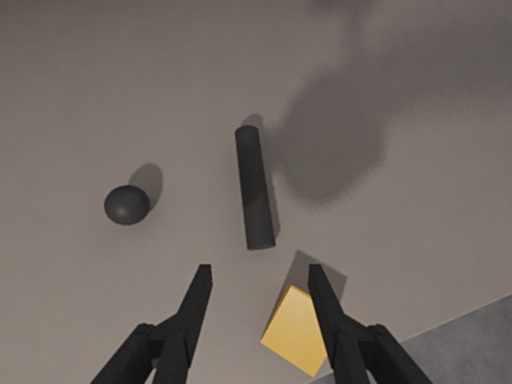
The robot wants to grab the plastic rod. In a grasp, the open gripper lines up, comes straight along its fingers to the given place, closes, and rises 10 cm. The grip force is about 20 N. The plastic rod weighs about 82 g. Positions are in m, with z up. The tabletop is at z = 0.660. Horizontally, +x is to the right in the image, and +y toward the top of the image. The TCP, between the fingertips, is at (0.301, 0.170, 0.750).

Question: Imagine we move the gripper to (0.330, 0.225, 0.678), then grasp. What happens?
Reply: A finger hits the plastic rod on the way in.

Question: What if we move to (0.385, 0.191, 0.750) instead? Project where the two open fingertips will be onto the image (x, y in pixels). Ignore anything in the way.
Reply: (338, 241) and (431, 241)

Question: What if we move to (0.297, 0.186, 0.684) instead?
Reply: (222, 258) and (288, 258)

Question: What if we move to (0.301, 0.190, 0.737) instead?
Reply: (217, 246) and (302, 246)

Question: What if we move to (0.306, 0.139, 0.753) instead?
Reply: (216, 330) and (322, 330)

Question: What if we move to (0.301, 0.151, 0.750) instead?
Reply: (210, 307) and (310, 308)

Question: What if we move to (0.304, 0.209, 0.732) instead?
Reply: (223, 222) and (303, 221)

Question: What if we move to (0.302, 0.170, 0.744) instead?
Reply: (215, 275) and (308, 275)

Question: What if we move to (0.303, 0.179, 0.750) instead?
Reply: (216, 259) and (310, 259)
